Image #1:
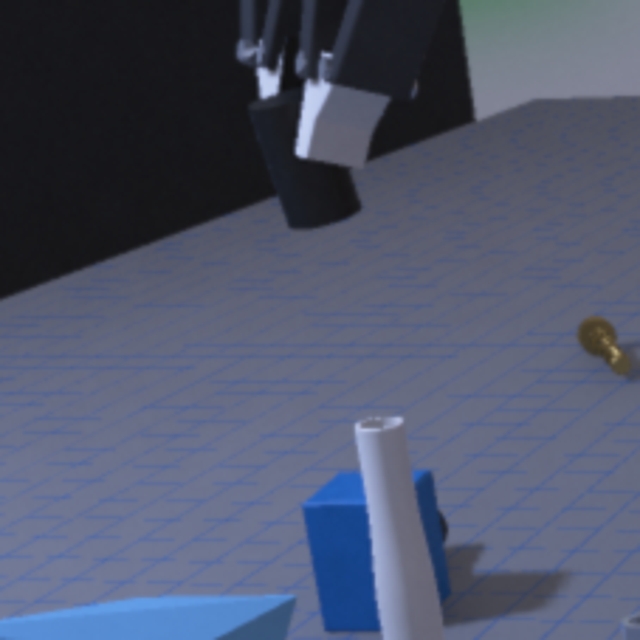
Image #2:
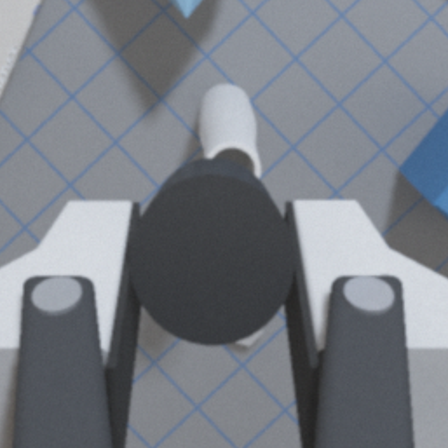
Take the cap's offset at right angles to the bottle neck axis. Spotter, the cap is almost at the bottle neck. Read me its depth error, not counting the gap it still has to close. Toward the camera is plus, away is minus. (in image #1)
+5.4 mm

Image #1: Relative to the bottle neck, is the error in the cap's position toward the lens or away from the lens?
Toward the lens

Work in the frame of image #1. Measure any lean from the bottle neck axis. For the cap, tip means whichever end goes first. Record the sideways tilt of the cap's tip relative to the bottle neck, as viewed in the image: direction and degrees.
Right, 8.9°

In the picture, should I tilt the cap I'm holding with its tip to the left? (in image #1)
Yes

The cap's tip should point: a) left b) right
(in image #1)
a

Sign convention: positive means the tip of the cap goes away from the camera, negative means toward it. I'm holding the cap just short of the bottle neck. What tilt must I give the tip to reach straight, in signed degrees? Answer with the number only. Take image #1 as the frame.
-3.0

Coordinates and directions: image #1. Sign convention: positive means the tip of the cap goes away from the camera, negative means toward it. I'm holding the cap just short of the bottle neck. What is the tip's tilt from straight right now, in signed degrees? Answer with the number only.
3.0

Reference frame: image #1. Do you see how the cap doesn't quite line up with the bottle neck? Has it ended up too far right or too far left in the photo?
It's ended up too far left.
